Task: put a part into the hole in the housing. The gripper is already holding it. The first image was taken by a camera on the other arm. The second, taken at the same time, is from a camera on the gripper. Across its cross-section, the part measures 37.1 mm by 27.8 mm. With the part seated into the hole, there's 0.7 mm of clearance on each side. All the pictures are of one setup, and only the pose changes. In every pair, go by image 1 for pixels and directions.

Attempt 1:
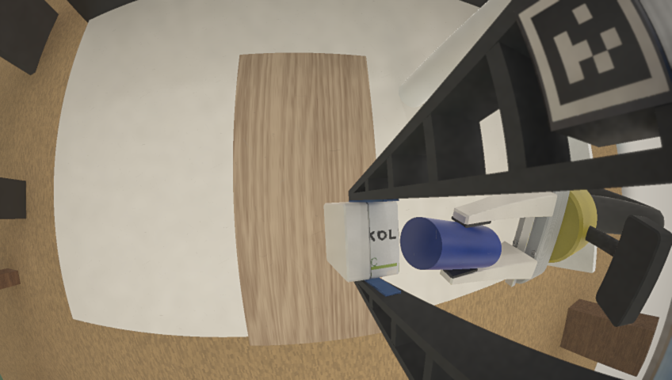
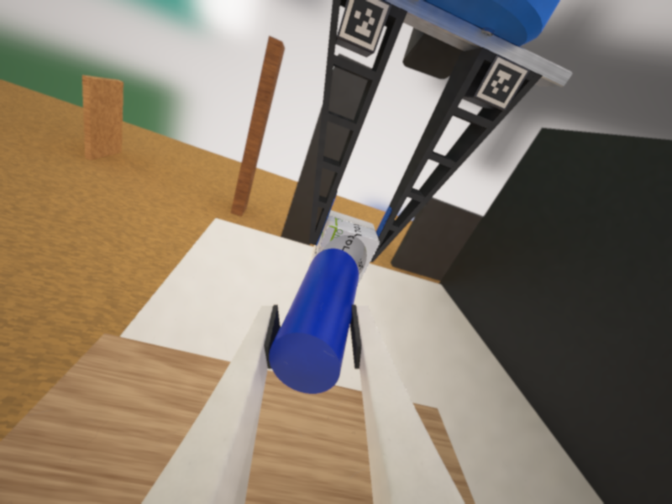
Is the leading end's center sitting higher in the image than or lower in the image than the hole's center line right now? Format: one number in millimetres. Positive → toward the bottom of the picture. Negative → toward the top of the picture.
+7.7
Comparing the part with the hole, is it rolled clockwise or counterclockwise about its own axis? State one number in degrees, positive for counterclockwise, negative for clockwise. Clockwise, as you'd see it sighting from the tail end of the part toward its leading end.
+10.1
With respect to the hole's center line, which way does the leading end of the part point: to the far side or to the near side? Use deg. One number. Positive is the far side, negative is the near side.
-8.2

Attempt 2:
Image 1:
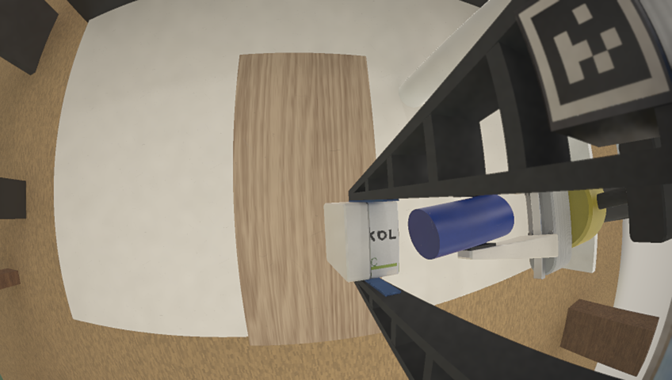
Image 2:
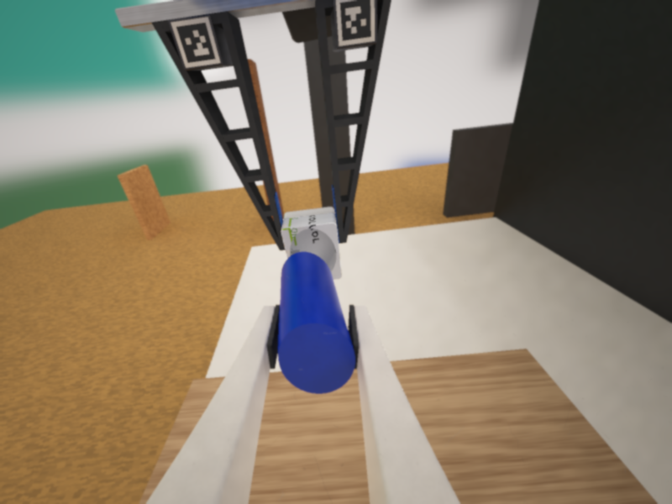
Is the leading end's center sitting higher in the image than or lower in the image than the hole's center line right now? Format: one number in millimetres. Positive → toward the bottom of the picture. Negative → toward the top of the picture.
+3.2
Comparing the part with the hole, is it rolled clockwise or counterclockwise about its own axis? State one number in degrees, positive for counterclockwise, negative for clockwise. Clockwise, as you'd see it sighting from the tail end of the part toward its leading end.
+8.9
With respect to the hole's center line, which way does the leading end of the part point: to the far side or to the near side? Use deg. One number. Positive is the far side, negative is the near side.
+6.5

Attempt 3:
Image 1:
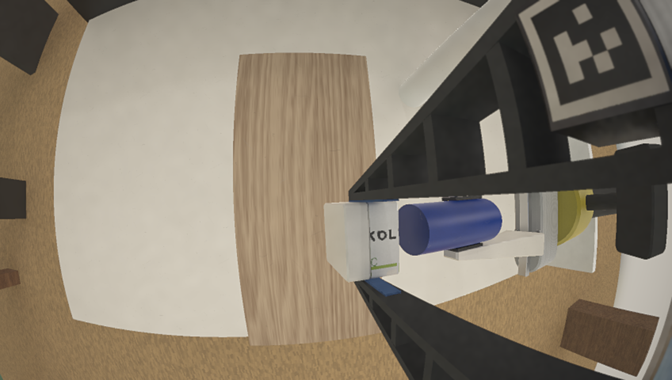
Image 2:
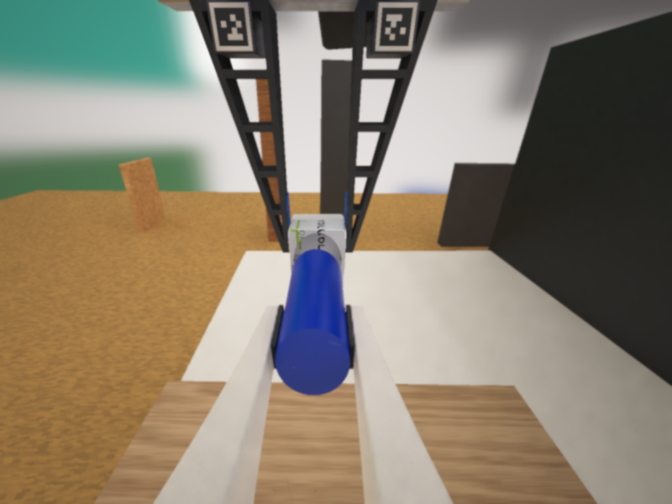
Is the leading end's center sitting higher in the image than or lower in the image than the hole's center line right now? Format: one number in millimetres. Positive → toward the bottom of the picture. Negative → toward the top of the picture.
+0.1
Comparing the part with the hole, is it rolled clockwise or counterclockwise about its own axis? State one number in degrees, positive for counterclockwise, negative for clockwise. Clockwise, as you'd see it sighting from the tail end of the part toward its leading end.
0.0
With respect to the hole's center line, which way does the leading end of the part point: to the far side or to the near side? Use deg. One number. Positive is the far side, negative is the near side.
0.0
